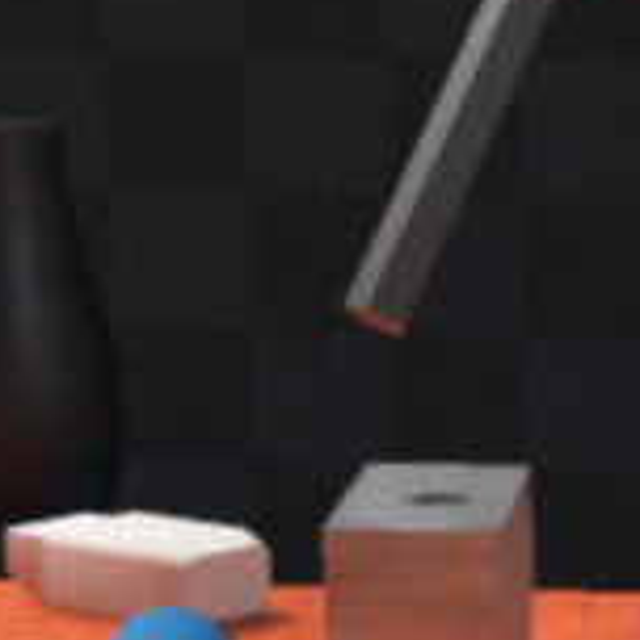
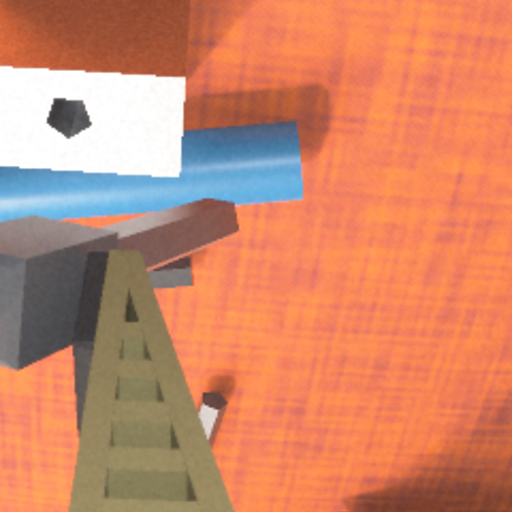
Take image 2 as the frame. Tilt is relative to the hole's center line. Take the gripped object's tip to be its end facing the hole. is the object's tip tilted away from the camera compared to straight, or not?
yes
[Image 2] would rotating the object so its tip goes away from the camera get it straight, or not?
no
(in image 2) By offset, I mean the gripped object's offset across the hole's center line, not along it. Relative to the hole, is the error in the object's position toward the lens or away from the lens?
Away from the lens
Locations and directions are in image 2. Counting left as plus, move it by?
29.6 mm
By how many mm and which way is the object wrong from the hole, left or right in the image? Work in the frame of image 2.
29.6 mm right
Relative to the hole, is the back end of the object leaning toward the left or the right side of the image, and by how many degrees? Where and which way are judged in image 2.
Toward the left side, 23.8 degrees
